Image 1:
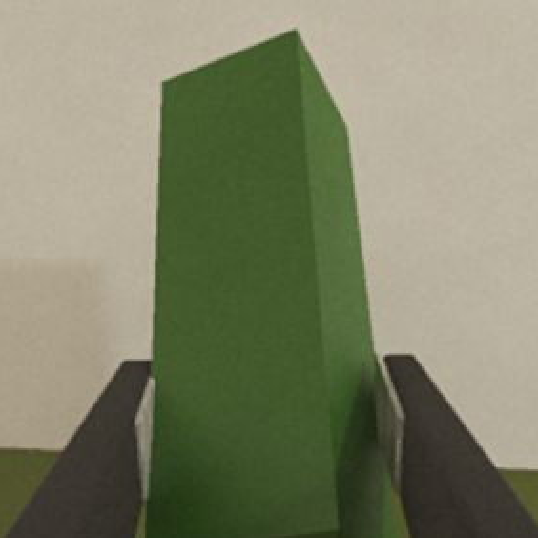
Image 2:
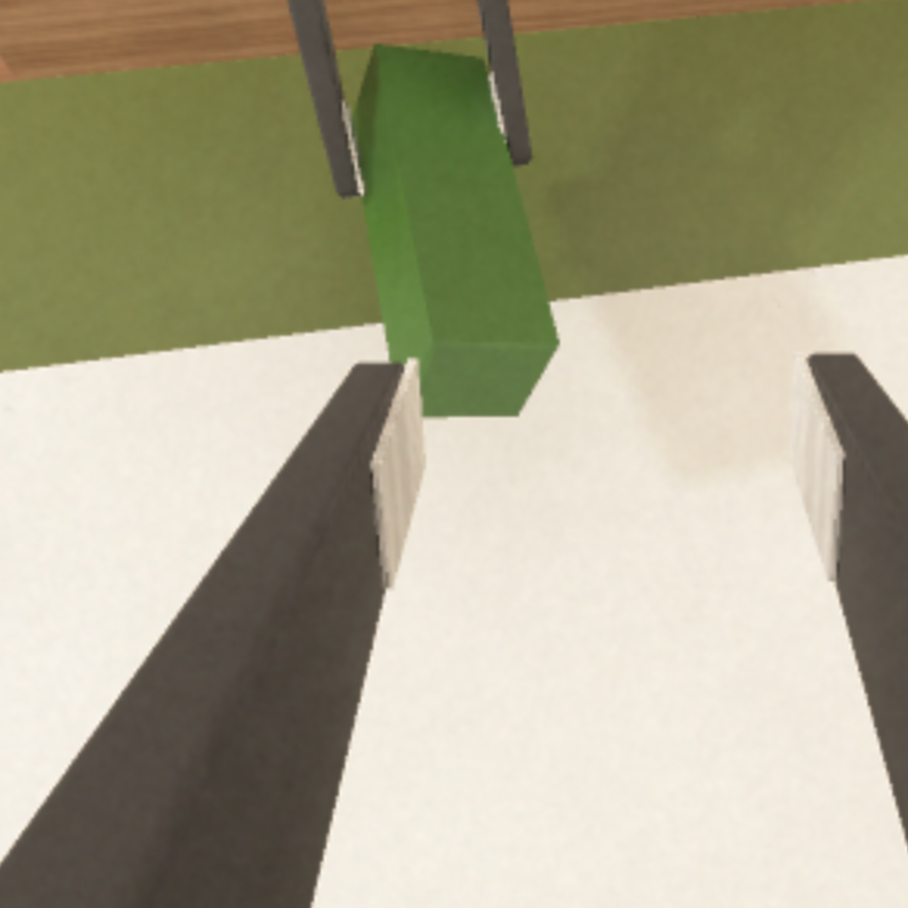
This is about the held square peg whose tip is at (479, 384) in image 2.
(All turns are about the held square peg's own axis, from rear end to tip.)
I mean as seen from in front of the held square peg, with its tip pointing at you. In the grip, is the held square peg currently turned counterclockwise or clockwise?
clockwise
